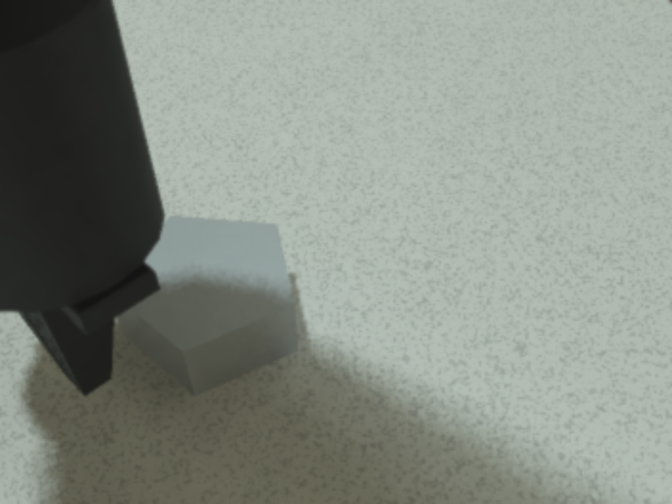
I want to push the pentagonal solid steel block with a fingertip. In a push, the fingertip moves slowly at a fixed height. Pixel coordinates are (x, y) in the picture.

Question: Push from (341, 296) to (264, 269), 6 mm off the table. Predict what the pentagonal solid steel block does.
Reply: It slides, and turns counterclockwise by about 30° (seen from above).
